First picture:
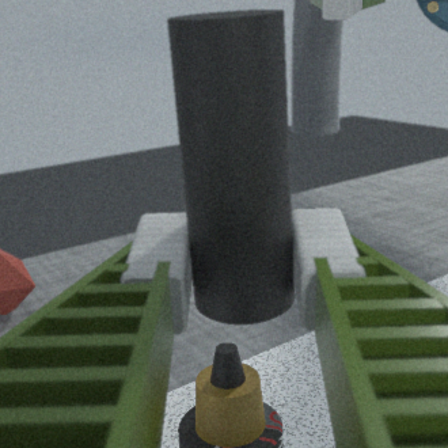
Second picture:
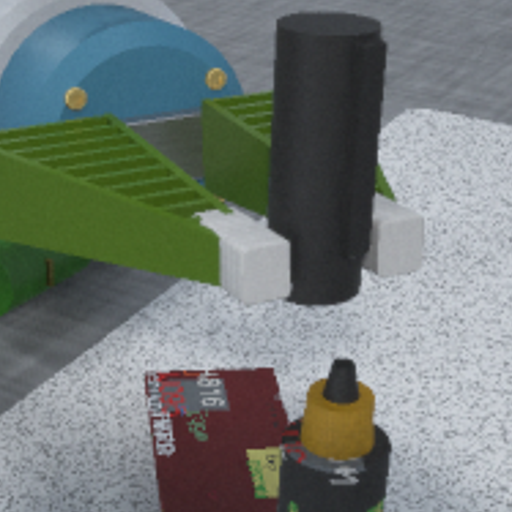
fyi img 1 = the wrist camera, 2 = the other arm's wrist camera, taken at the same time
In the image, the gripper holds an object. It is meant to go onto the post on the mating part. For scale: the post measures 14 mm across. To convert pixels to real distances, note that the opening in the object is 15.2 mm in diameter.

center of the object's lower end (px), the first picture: [244, 299]
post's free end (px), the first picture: [226, 347]
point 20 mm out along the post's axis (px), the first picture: [221, 250]
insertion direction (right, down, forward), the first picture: [0.05, 0.96, 0.27]
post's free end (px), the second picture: [343, 363]
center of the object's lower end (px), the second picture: [312, 286]
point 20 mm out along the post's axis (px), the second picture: [352, 267]
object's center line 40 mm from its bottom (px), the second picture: [326, 71]
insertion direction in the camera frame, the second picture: [-0.01, 0.86, 0.51]
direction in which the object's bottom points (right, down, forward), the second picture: [-0.01, 0.89, 0.46]
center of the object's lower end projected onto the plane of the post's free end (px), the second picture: [307, 350]
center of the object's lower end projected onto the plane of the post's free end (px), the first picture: [247, 367]
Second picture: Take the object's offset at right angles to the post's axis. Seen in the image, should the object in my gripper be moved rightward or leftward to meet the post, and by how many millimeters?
Rightward, 7 mm
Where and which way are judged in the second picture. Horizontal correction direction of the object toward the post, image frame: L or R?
R
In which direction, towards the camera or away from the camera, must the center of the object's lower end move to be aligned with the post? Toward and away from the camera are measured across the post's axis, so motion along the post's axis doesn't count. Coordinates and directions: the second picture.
towards
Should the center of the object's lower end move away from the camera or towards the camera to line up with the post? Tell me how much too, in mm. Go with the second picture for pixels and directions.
towards, 4 mm
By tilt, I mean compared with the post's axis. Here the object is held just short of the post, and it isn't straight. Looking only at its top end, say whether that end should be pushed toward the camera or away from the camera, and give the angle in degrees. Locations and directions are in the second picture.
Toward the camera, 3.7°
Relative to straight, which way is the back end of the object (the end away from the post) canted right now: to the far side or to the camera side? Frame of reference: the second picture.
Far side
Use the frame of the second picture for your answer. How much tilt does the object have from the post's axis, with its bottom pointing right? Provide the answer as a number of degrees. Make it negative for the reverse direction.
0.7
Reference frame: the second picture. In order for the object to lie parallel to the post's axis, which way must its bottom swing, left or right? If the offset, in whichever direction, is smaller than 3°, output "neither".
neither
